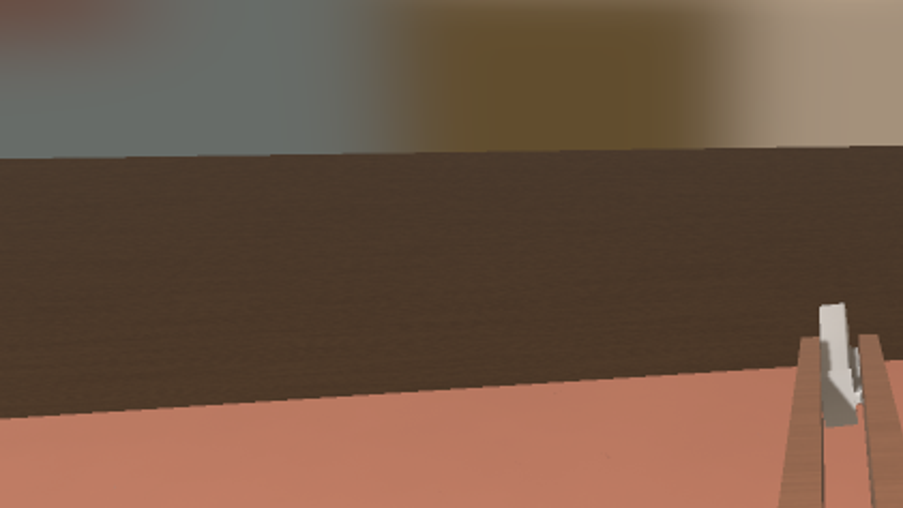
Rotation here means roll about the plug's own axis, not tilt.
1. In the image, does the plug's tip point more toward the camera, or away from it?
Away
